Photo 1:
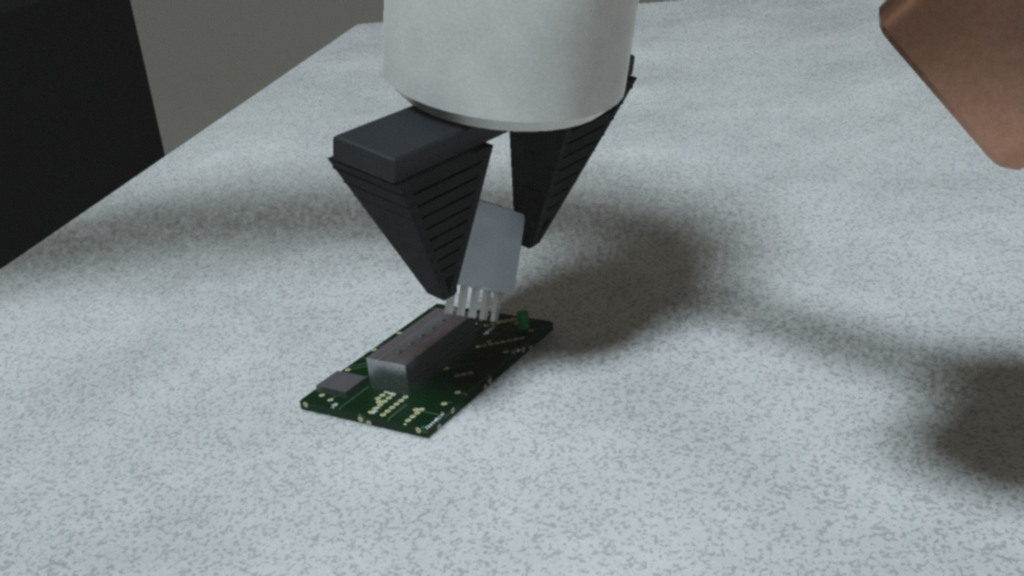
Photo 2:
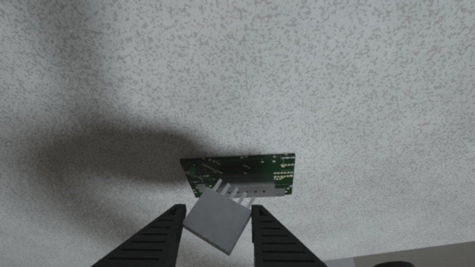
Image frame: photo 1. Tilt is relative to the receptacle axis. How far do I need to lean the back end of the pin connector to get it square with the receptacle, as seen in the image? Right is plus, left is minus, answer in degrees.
-16°

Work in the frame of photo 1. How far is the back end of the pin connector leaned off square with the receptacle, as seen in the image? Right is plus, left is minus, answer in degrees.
16°

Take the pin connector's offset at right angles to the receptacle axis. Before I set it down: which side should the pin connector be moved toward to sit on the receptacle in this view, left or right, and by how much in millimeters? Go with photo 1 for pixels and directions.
Left, 13.7 millimeters

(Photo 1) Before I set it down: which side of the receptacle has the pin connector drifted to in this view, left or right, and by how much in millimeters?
Right, 13.7 millimeters

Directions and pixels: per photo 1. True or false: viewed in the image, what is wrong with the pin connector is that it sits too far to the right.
True

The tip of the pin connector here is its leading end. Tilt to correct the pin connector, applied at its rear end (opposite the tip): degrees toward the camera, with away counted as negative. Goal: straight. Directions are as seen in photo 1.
25°

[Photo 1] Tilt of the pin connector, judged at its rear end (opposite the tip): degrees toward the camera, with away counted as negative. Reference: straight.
-25°

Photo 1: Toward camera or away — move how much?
5.3 mm away from the camera.

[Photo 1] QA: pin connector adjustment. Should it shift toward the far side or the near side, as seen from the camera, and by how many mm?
Far side, 5.3 mm
